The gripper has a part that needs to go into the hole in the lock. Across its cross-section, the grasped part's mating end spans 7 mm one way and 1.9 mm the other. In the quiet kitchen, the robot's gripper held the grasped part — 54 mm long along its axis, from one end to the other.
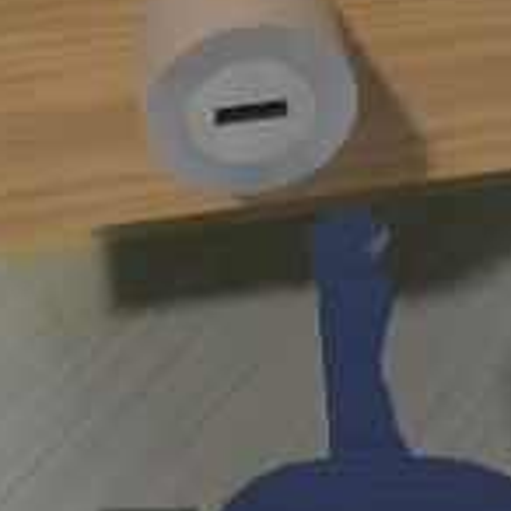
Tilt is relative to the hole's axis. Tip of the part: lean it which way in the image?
Left
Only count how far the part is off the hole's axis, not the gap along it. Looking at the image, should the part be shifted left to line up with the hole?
Yes
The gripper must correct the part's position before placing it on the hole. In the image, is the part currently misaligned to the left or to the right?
To the right
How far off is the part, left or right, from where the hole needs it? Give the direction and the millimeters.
6.7 mm right
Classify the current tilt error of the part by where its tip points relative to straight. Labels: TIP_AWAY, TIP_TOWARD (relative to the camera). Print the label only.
TIP_AWAY
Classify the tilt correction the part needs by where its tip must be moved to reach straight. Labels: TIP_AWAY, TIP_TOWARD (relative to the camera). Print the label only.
TIP_TOWARD
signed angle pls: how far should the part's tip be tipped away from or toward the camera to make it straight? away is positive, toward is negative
-7.0°
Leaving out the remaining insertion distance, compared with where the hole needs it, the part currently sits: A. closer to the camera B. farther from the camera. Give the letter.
A
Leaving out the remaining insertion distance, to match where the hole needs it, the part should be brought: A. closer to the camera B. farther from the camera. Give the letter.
B
